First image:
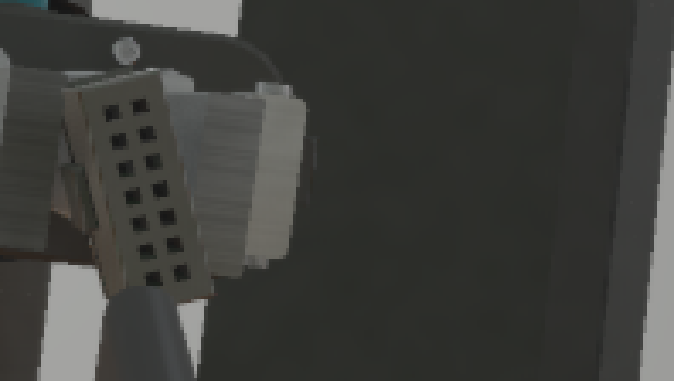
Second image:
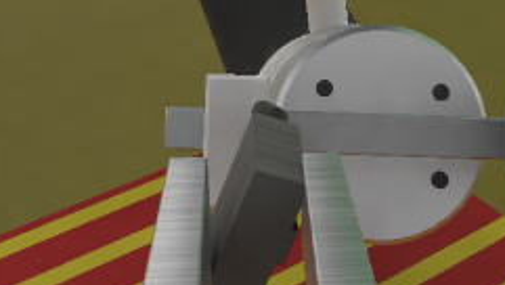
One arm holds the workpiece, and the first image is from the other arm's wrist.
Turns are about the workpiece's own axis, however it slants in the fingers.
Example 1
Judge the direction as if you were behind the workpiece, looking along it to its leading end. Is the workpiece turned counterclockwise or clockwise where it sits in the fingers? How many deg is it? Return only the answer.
Clockwise, 21°
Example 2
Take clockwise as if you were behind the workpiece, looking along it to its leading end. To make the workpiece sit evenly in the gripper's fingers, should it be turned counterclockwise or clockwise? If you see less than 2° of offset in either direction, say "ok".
Counterclockwise
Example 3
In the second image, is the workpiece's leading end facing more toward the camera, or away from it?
Away
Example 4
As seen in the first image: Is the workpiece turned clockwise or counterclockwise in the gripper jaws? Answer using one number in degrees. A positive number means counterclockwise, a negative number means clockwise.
+21
